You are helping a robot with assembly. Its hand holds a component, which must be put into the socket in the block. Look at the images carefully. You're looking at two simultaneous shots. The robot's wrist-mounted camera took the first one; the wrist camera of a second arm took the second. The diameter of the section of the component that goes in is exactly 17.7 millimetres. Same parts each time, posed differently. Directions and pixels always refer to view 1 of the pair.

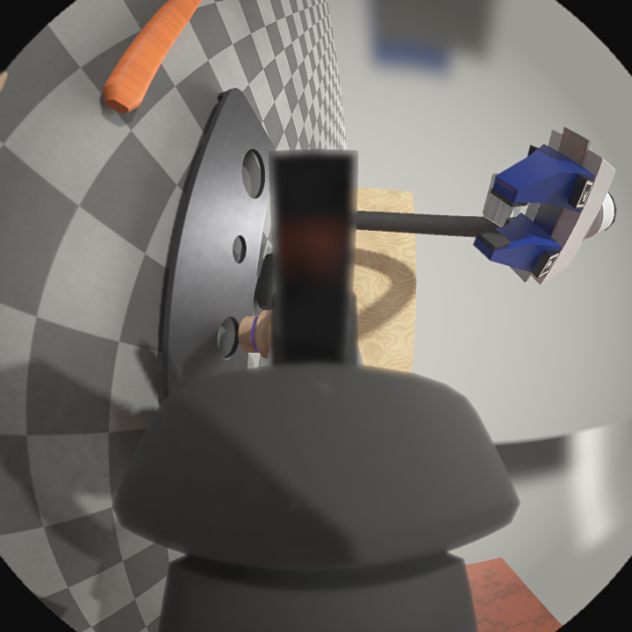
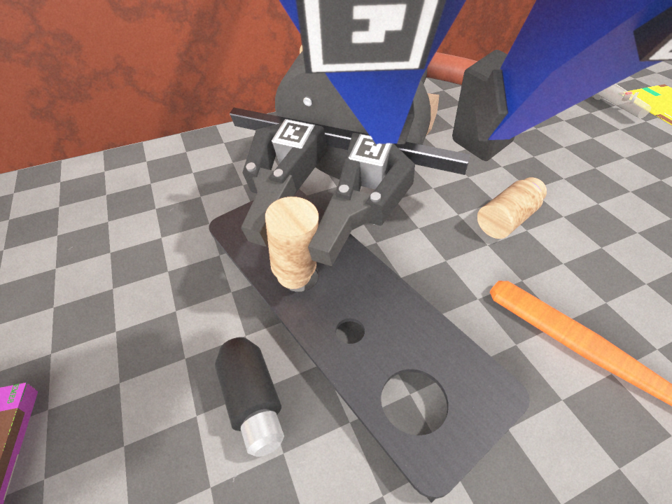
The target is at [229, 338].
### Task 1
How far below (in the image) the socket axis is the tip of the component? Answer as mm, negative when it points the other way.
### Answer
-3.1
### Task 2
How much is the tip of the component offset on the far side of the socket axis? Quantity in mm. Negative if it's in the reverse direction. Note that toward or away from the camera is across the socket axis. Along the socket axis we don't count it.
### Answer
4.3
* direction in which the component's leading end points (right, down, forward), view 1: [-0.98, 0.02, 0.20]

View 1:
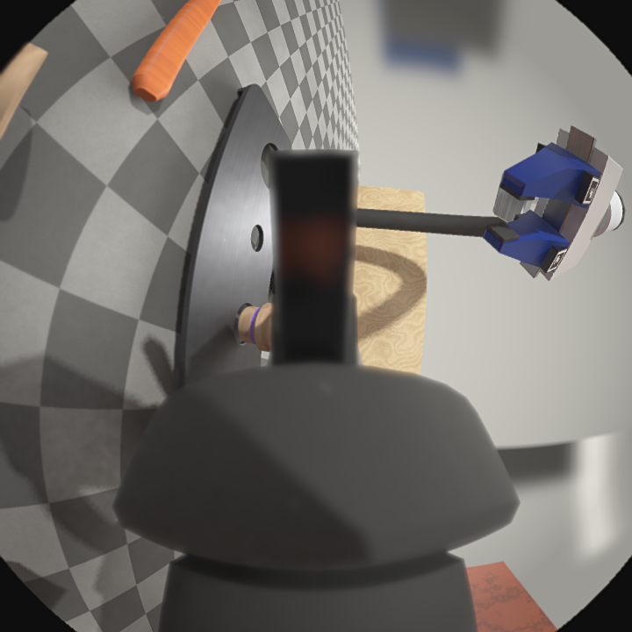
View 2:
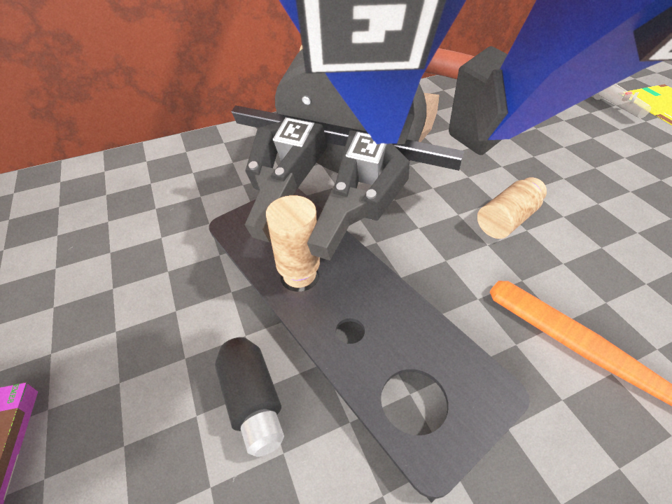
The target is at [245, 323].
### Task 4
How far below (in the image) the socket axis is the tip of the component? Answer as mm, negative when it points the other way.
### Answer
0.0
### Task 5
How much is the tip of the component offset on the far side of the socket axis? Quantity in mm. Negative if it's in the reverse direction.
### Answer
0.0
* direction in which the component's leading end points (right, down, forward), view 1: [-0.97, -0.12, 0.22]

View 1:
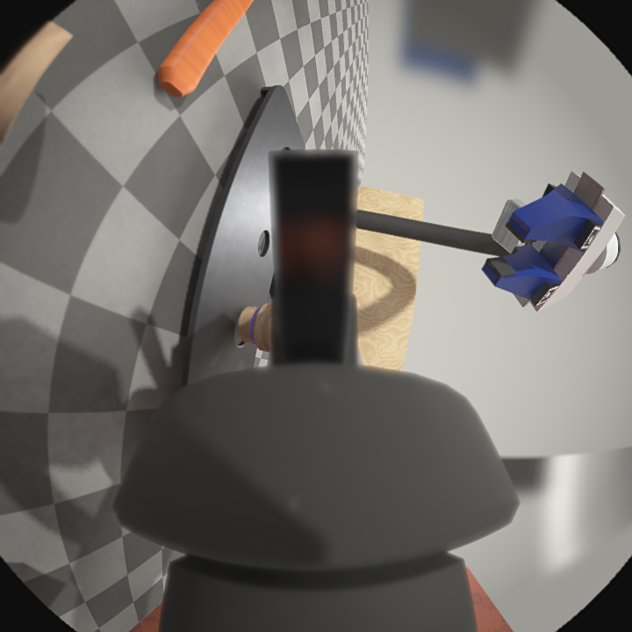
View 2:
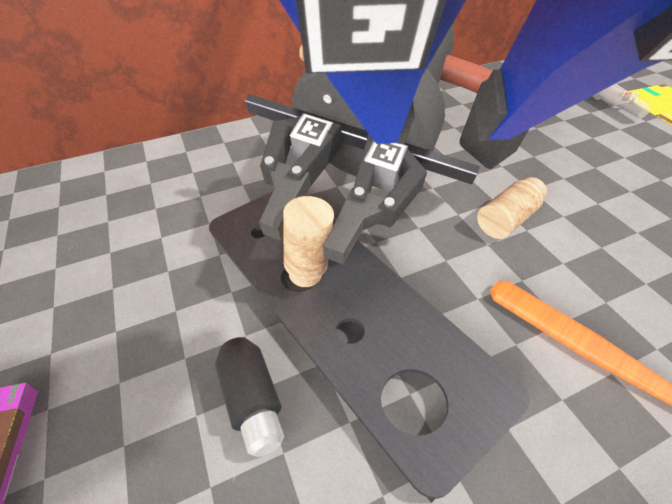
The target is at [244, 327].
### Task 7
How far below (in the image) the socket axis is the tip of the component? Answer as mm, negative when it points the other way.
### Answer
-1.7
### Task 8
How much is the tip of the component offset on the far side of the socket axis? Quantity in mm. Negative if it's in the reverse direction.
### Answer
-2.6
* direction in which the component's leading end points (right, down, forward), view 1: [-0.97, -0.12, 0.22]

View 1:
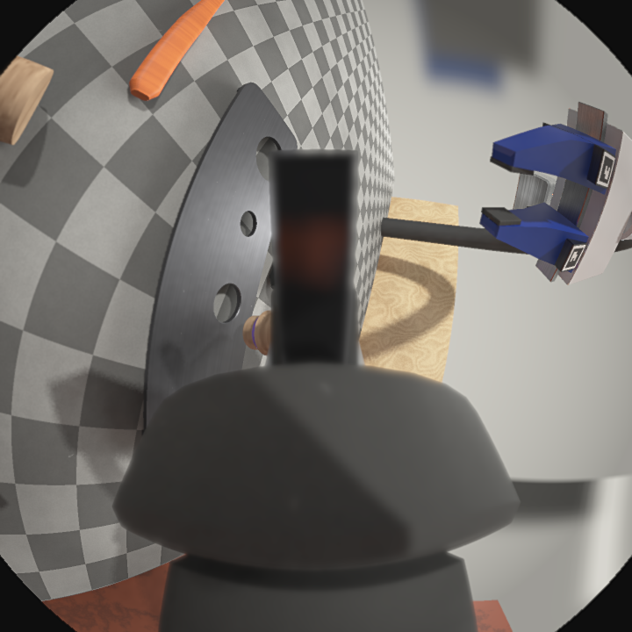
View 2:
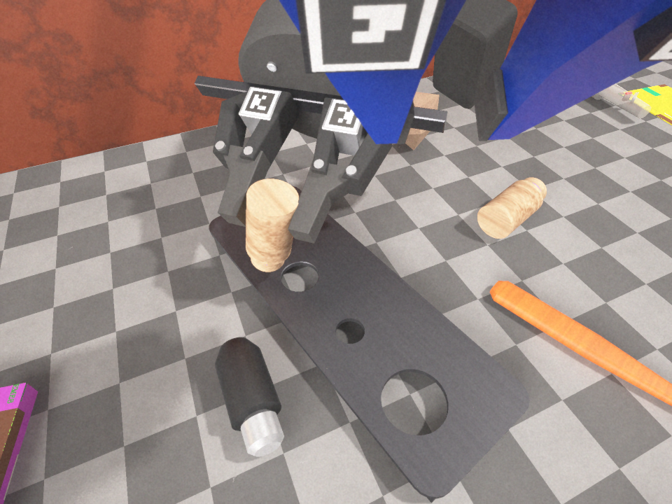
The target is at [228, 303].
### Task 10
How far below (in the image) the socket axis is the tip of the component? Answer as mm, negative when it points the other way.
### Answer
11.0
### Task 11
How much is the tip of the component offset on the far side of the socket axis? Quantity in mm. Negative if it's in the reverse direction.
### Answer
11.9
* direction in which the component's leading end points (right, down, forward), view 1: [-0.89, 0.01, 0.45]

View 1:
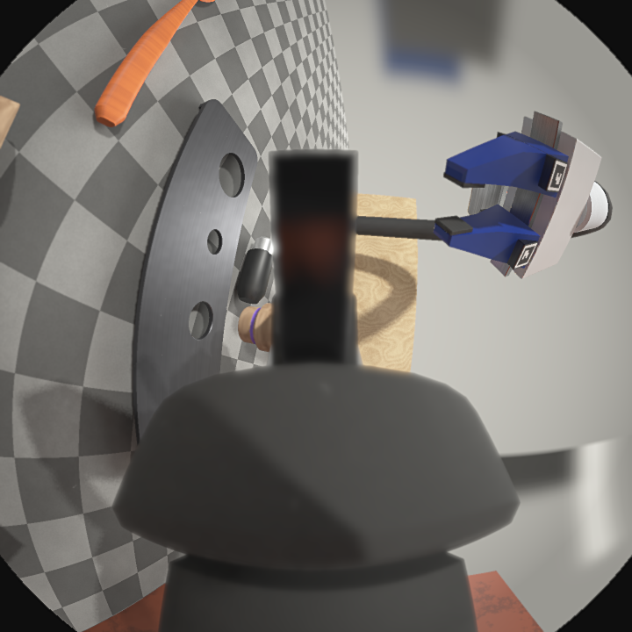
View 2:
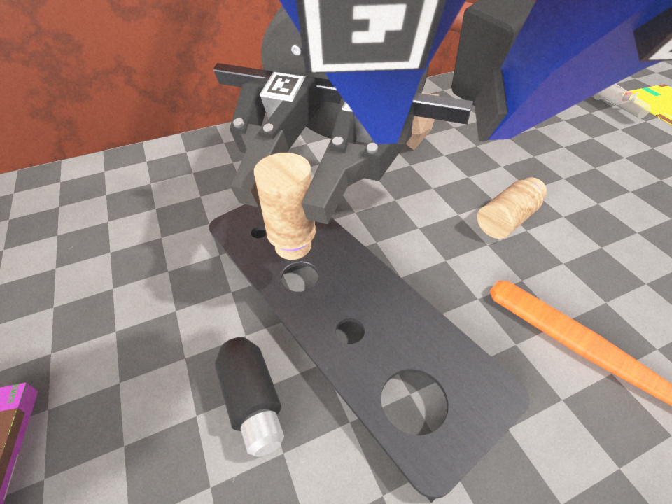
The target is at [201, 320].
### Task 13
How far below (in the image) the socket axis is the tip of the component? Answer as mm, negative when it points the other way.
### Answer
-2.2
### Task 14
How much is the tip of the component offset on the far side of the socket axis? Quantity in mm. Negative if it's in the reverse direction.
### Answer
2.2
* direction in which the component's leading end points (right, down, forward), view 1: [-0.97, -0.12, 0.22]

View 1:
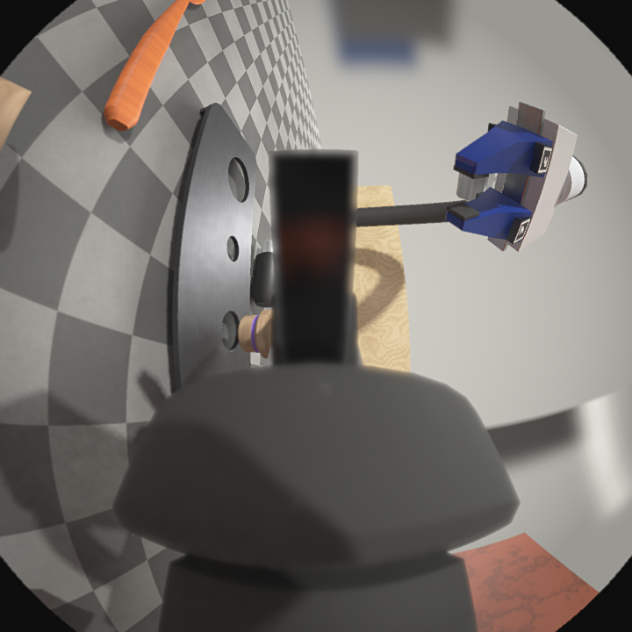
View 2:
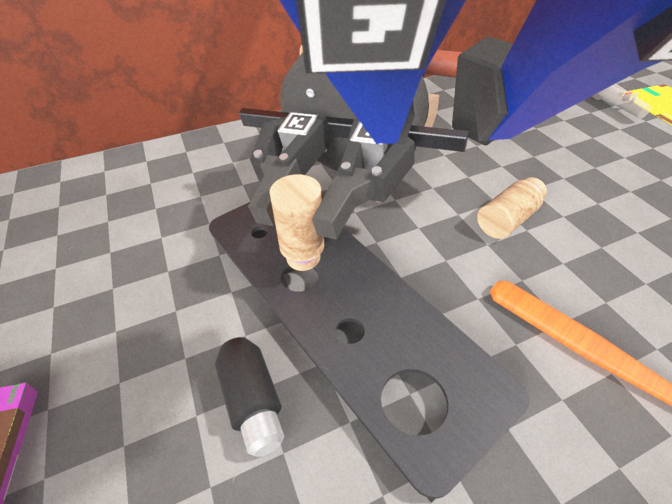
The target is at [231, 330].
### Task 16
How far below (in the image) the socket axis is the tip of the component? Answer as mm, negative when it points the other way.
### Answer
1.3
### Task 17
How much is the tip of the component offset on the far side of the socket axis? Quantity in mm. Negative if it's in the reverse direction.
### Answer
-4.2
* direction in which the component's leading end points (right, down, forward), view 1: [-0.99, 0.01, 0.16]
